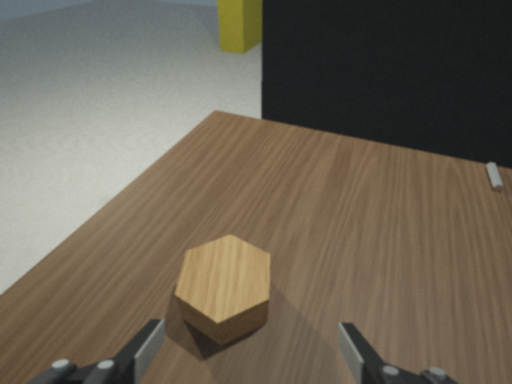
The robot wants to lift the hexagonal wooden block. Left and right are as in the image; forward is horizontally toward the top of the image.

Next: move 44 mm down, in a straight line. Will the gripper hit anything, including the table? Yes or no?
No

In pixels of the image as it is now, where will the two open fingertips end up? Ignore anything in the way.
[179, 367] and [324, 370]

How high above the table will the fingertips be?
34 mm

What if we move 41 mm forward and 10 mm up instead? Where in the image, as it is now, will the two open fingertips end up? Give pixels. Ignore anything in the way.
[177, 248] and [326, 250]

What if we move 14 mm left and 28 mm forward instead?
[150, 278] and [300, 280]
